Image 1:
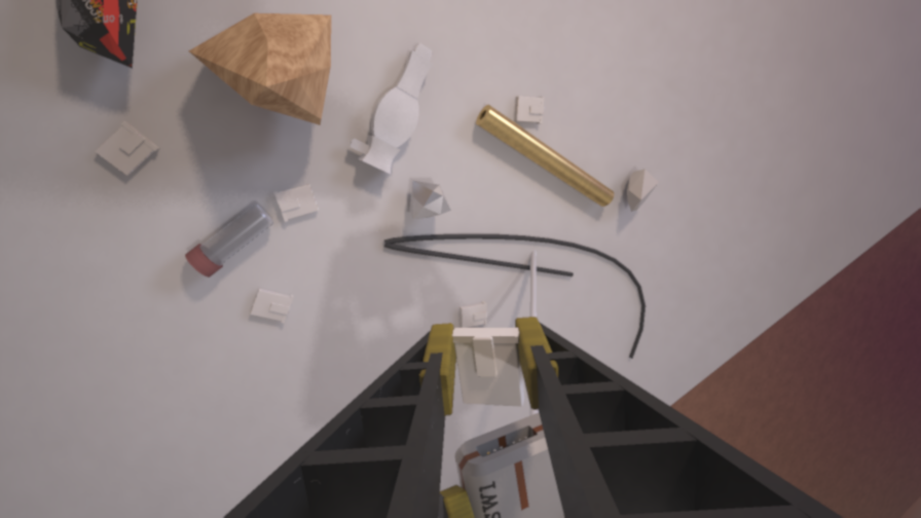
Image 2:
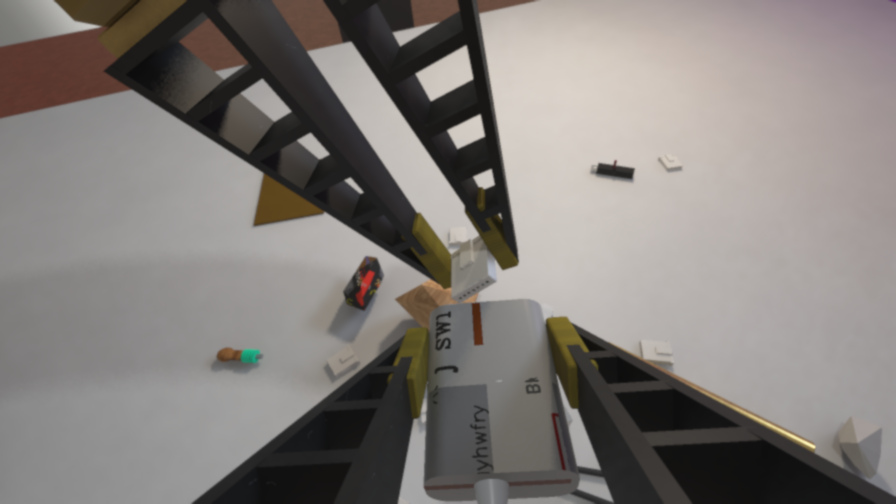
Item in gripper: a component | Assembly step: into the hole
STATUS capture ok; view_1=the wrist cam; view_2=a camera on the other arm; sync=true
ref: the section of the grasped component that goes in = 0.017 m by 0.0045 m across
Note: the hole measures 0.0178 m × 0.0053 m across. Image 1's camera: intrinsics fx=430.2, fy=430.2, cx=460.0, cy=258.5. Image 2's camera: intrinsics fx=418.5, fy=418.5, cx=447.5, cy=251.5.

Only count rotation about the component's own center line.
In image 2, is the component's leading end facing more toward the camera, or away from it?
toward
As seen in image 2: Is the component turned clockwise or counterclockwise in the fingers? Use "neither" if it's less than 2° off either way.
counterclockwise
